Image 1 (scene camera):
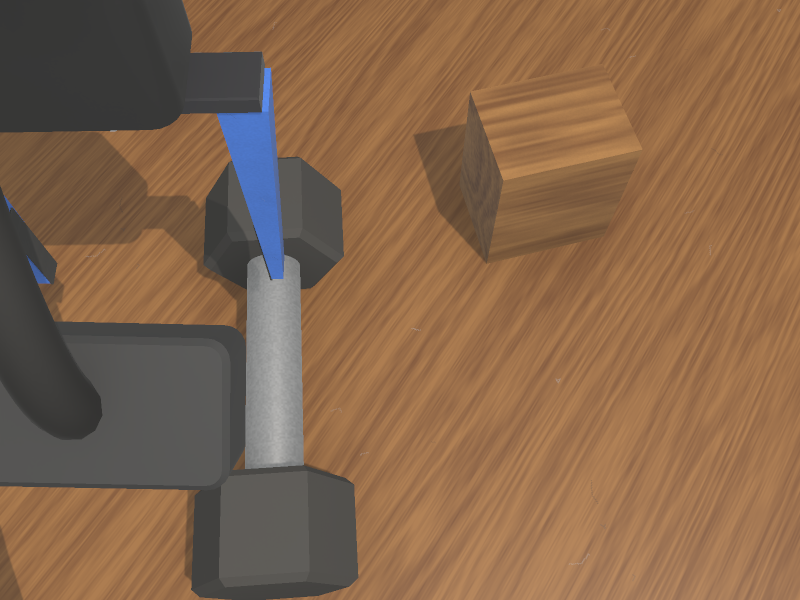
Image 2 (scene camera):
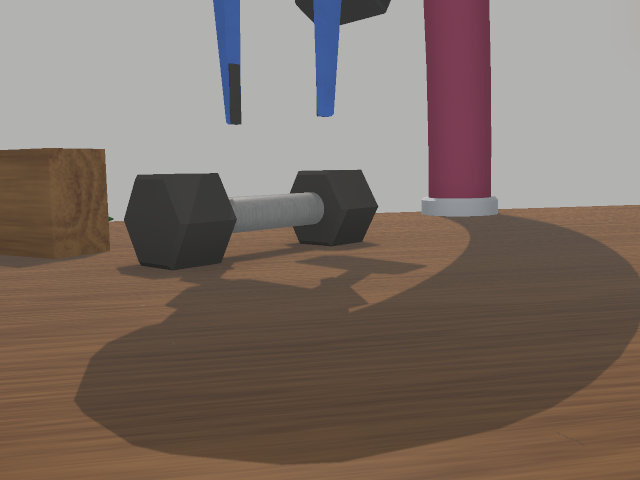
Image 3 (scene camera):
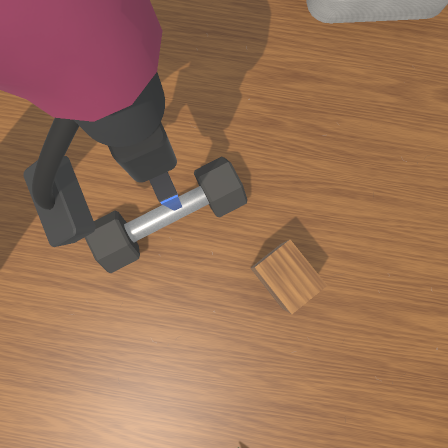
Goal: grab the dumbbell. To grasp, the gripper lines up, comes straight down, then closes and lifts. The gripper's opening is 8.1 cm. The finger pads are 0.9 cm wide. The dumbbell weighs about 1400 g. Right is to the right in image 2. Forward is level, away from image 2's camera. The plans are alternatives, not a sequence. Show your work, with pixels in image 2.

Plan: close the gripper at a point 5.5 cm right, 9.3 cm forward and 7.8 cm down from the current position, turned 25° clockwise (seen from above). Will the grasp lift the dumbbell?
Open fingertips: (336, 224) and (378, 233)
Their height above the table: 1.0 cm
Way in: clear.
The fingers overlap it by 4.6 cm from their tips.
They meet a corner or a slope.
That's too steep for friction to hold.
Answer: No.

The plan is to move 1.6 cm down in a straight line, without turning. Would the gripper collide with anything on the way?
Path of the gripper's tip: (276, 120) to (277, 146)
Height above the table: 8.8 cm to 7.3 cm
Nothing is in the way.
Answer: No.

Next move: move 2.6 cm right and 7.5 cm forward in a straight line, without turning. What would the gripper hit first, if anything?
Path of the gripper's tip: (276, 120) to (317, 126)
Height above the table: 8.8 cm to 8.8 cm
Nothing is in the way.
Answer: Nothing
